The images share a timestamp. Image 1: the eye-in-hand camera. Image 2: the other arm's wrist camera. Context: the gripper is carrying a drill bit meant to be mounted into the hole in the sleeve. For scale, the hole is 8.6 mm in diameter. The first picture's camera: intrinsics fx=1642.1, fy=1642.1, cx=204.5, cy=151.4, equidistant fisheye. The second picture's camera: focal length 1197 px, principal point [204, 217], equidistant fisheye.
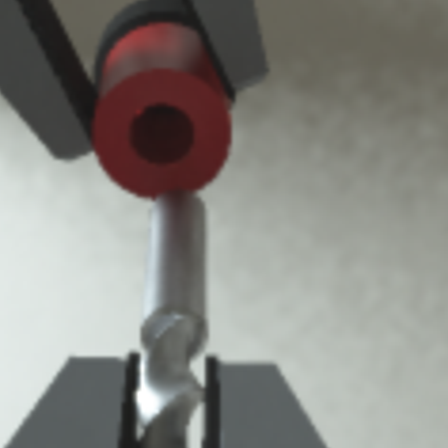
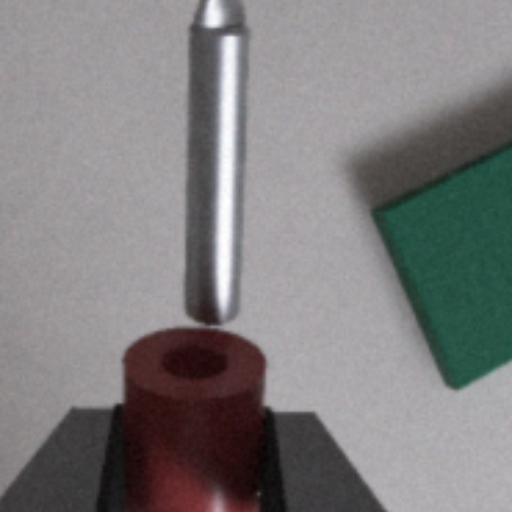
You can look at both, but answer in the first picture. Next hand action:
Move the drill bit 2.6 mm to the left and 10.6 mm toward the viewer. Then guide it straight in.
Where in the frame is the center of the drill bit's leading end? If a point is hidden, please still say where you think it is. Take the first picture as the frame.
[178, 213]
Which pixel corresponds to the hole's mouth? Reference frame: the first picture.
[161, 135]
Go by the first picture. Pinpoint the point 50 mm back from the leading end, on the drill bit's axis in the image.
[172, 373]
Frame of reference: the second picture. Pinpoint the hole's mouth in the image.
[194, 361]
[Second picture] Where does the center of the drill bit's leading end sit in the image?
[212, 314]
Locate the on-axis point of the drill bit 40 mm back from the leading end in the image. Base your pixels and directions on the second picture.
[219, 30]
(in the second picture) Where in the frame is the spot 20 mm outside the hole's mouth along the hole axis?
[197, 219]
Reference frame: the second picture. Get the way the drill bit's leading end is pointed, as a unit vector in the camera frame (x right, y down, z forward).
[-0.02, 0.91, 0.41]
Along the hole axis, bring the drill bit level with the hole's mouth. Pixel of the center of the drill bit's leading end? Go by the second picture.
[211, 322]
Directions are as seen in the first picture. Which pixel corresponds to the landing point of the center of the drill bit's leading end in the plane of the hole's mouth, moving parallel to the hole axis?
[178, 210]
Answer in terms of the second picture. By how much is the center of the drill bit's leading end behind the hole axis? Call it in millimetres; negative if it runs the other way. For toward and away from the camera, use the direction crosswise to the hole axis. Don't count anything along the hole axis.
10.7
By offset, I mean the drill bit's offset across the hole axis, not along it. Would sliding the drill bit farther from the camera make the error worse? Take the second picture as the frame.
Yes
